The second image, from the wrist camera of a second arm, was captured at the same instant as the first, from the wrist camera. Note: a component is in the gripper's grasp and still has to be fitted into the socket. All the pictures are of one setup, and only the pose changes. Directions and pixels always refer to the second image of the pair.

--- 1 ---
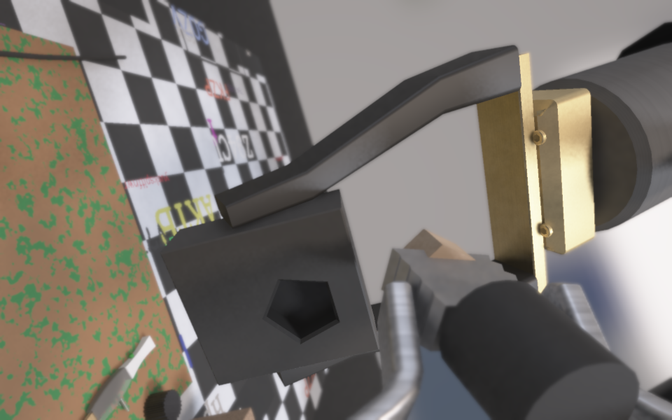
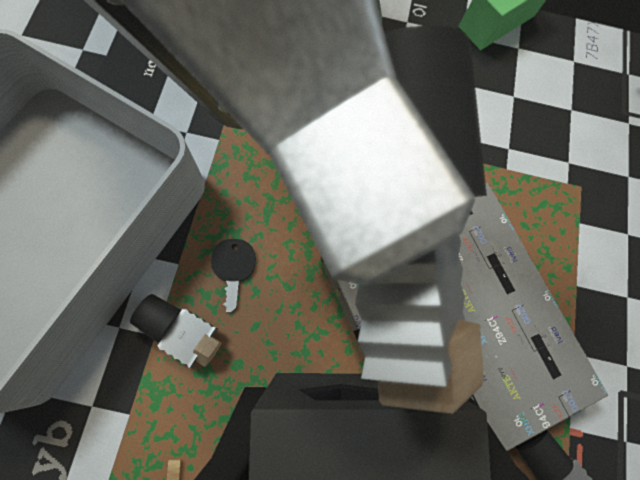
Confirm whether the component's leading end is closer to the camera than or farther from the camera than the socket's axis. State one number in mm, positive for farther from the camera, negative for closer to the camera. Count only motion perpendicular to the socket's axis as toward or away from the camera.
-32
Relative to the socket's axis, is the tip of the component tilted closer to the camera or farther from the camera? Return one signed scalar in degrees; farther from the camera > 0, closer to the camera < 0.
14.4
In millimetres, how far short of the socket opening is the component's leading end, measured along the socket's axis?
7 mm

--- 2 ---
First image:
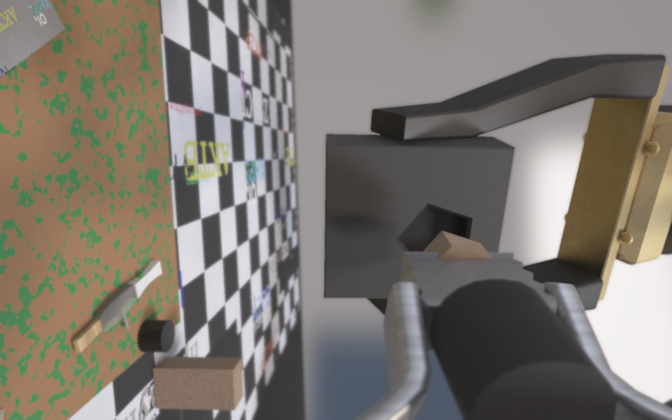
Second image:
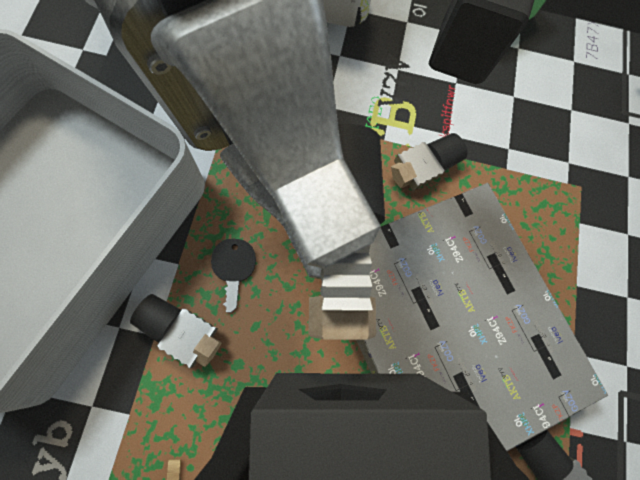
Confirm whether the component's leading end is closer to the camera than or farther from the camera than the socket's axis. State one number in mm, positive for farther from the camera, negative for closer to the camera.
0
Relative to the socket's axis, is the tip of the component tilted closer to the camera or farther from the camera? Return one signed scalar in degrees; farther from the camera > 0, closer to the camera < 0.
0.0
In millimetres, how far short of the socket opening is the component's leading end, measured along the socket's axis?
12 mm

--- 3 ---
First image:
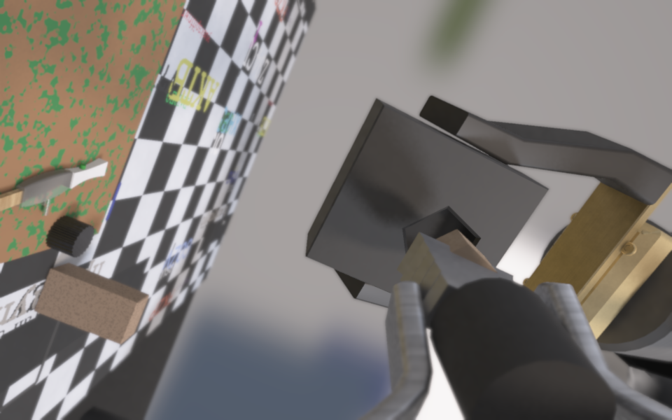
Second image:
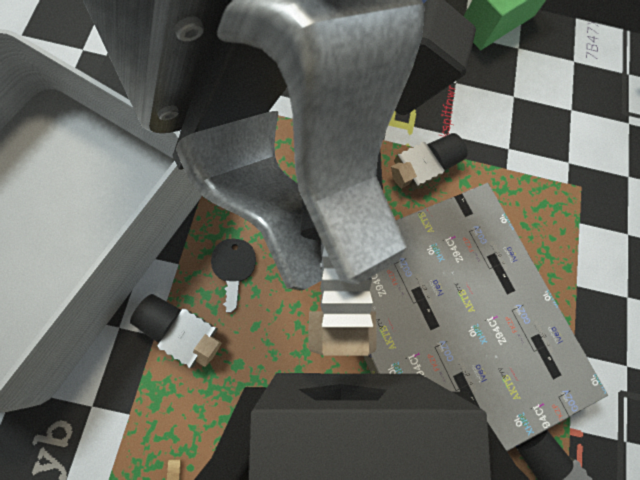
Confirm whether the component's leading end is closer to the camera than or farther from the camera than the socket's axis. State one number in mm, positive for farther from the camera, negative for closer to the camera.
0
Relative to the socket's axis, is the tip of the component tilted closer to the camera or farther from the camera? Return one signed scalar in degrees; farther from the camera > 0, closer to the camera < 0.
0.1
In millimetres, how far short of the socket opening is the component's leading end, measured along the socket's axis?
9 mm

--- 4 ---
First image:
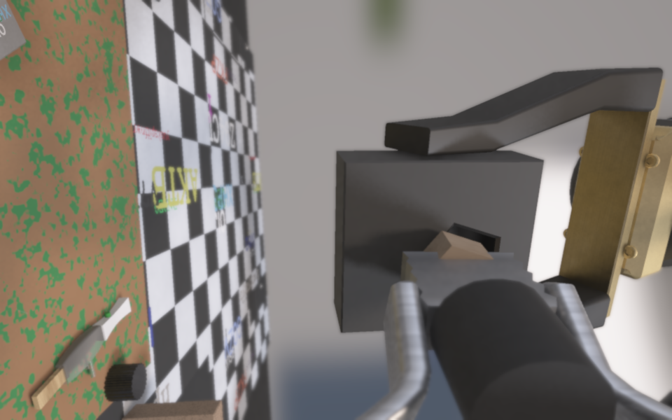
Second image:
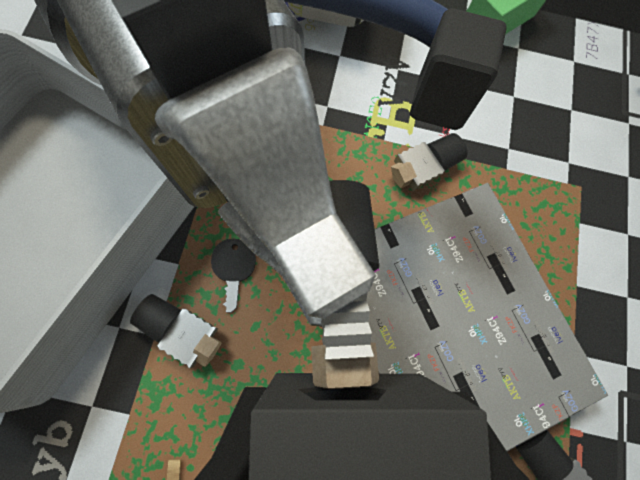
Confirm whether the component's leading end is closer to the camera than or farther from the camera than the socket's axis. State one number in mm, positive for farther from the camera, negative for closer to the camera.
4
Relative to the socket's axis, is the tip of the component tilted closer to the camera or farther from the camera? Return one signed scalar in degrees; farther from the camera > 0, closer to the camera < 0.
-5.2
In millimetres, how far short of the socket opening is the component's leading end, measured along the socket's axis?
1 mm

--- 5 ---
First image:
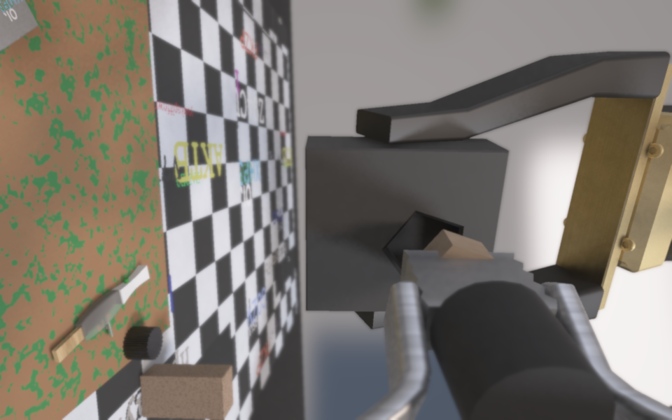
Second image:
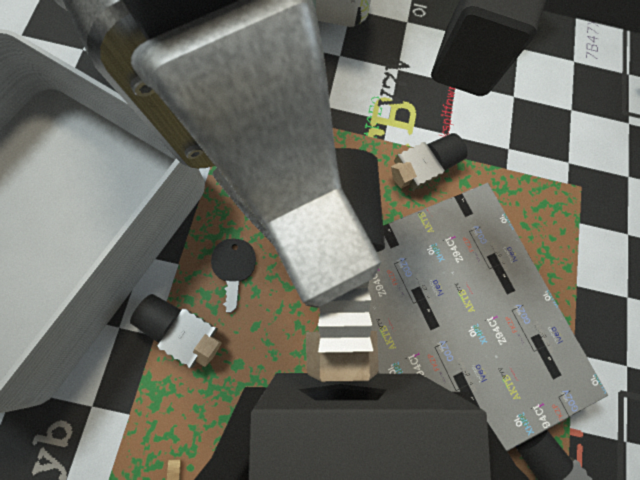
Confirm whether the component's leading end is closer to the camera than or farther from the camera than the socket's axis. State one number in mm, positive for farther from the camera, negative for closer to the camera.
-5
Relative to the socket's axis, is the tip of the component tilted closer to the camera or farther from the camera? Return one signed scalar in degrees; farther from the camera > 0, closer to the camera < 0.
0.0
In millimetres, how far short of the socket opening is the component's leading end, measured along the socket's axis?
4 mm

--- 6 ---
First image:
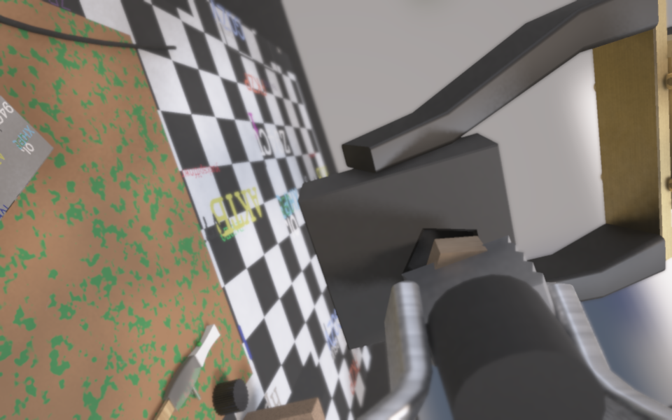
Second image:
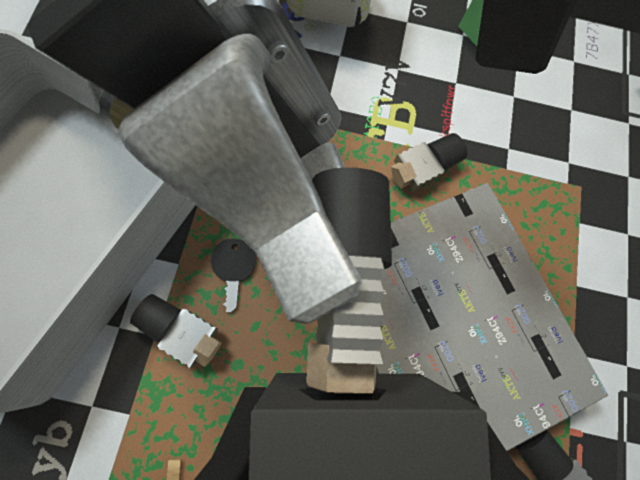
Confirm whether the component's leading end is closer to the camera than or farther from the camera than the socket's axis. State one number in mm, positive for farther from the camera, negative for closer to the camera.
-2
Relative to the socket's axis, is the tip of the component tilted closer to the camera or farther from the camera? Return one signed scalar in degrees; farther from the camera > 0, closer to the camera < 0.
-2.8
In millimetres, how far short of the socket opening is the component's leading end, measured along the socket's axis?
1 mm
